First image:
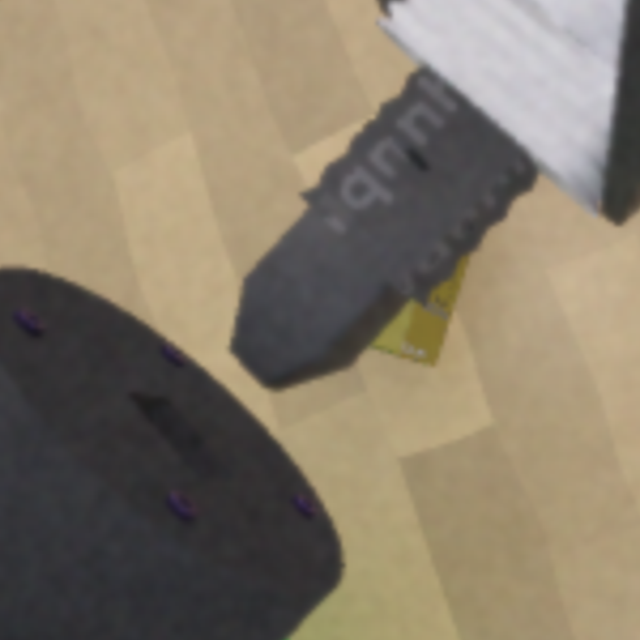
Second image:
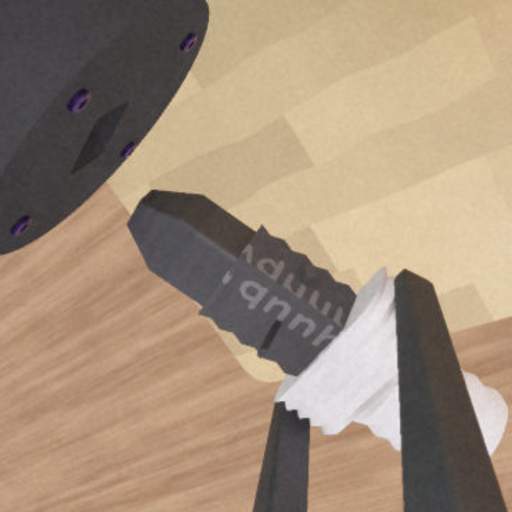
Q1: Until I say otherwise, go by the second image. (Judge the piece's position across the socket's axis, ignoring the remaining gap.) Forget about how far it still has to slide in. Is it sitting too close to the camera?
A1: Yes
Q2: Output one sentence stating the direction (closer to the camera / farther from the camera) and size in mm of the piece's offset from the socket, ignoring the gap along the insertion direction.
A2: The piece is 1.6 mm closer to the camera.
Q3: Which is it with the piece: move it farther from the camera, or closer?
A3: Move it farther from the camera, 1.6 mm.
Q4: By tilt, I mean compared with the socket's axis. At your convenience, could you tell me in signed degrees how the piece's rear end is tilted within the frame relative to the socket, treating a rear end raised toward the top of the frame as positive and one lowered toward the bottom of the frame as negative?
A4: +3°
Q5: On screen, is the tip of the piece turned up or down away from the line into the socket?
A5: down
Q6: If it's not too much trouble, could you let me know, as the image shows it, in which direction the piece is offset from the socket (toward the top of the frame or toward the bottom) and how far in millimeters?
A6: Toward the bottom of the frame, 6.0 mm
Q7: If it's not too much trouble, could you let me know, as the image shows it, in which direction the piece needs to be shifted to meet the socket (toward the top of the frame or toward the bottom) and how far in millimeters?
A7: Toward the top of the frame, 6.0 mm
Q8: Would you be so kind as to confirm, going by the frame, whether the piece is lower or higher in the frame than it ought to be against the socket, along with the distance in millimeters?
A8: Lower, 6.0 mm
